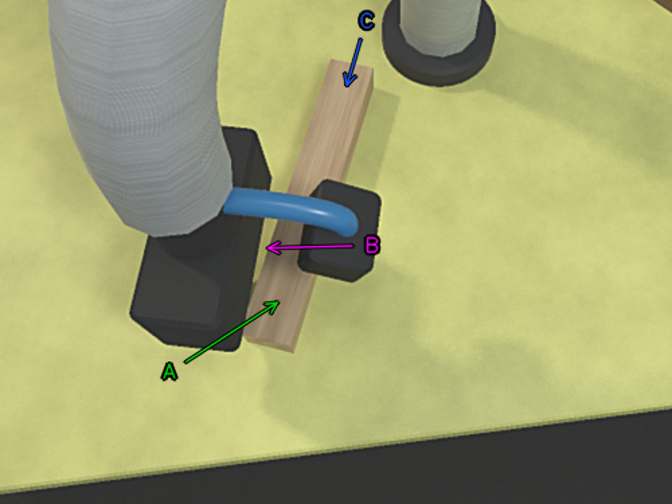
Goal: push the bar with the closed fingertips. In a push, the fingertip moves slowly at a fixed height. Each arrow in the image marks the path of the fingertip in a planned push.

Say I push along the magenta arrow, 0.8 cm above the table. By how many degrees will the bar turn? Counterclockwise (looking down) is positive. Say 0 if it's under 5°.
-24
